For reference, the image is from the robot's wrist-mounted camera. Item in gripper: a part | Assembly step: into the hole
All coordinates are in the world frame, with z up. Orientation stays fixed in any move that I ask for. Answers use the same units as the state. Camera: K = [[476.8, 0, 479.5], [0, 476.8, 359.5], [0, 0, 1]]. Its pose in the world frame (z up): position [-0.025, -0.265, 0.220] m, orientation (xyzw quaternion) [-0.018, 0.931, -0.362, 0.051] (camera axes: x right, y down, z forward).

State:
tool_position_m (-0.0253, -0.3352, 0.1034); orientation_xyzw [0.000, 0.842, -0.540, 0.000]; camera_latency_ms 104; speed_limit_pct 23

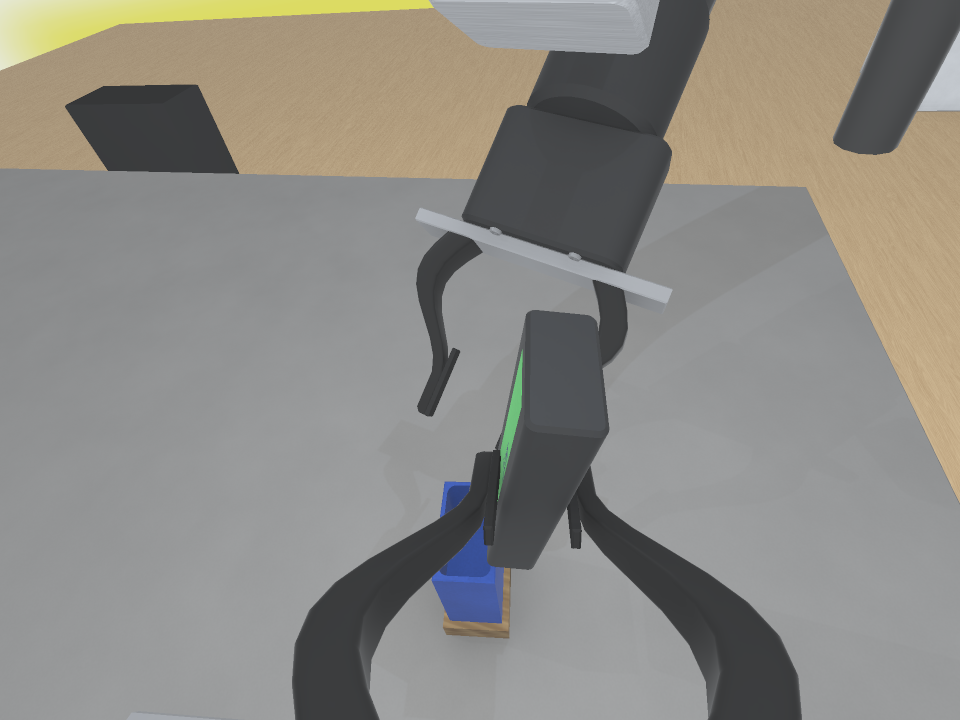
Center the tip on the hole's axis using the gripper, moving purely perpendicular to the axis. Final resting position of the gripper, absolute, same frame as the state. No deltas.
(-0.0099, -0.3347, 0.1034)
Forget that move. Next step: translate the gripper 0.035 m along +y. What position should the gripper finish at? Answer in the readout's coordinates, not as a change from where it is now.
(-0.0253, -0.3002, 0.1034)
